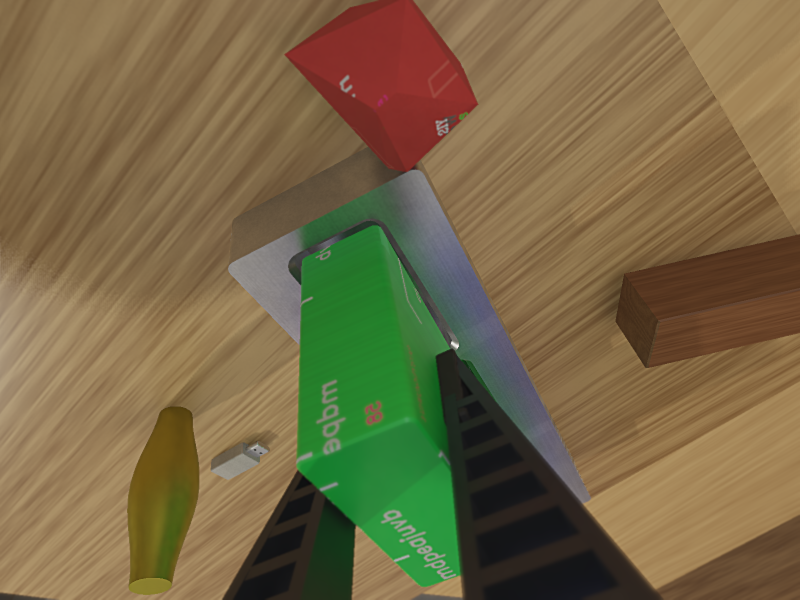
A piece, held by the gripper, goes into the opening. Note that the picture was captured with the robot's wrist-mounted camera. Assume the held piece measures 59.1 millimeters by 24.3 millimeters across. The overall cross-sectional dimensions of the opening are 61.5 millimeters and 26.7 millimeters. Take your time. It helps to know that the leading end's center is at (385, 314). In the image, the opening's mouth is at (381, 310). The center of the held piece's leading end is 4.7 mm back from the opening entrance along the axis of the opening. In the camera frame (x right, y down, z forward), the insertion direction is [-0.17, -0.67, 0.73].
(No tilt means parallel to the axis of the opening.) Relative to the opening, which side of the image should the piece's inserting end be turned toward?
Left

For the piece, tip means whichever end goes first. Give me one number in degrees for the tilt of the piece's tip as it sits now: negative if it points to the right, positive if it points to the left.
-2°

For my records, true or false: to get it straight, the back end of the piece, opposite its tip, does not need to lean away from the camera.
False

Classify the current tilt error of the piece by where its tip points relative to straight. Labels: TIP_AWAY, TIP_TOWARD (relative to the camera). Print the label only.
TIP_AWAY

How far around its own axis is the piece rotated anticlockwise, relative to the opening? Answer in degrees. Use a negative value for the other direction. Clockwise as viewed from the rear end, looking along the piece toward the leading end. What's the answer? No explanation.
-1

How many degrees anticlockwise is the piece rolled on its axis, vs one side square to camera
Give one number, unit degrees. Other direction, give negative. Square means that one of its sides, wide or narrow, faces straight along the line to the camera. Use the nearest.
19

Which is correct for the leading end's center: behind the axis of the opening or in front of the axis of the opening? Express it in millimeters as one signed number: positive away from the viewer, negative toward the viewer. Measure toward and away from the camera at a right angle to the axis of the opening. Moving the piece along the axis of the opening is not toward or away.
-2.6
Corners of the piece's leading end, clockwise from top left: (301, 259), (377, 224), (454, 359), (391, 385)
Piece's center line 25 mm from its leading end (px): (394, 372)
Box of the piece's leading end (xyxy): [301, 224, 454, 385]
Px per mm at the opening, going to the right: 3.2
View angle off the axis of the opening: 44°
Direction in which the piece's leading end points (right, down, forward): [-0.12, -0.61, 0.79]
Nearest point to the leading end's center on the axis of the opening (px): (384, 320)
